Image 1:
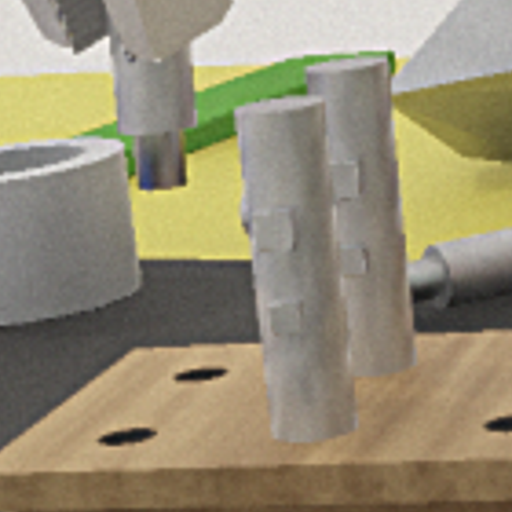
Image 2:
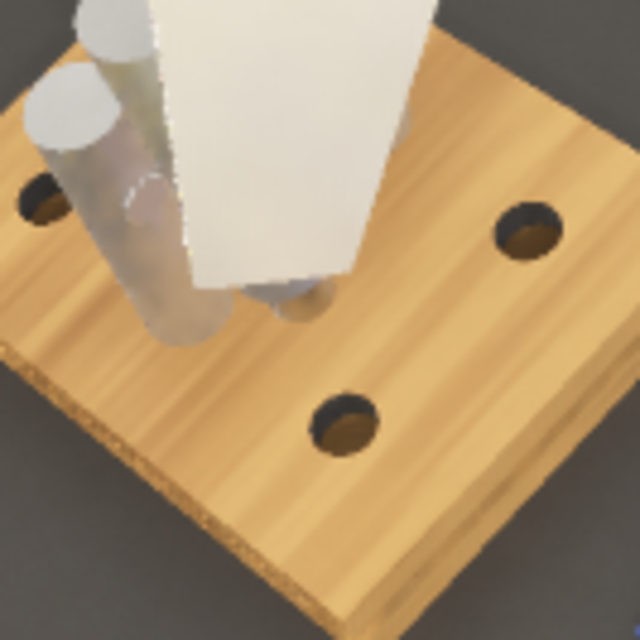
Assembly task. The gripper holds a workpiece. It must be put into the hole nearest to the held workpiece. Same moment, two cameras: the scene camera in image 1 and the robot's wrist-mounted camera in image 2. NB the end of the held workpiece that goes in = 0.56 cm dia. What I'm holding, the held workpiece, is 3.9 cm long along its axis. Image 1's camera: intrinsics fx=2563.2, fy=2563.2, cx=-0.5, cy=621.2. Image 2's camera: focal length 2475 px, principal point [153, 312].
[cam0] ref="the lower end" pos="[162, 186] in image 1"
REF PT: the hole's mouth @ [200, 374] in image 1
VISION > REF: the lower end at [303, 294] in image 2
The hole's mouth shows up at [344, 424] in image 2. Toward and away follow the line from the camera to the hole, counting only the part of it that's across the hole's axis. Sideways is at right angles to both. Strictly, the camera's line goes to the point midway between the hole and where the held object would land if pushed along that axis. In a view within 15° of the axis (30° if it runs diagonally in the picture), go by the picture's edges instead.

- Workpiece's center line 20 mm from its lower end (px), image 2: [225, 161]
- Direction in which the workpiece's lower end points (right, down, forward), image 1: [0.10, 0.95, 0.30]
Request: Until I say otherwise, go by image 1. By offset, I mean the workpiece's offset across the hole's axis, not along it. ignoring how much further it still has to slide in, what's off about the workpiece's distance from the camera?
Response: it's too close
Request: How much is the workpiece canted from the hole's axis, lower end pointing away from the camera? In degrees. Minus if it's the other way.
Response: -1.0
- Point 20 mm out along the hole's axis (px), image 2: [286, 312]
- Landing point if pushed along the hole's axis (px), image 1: [186, 378]
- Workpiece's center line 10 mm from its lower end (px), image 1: [154, 94]
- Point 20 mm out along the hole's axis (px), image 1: [178, 199]
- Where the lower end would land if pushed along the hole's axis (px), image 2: [365, 418]
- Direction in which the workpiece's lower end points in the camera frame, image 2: [0.34, 0.49, 0.80]
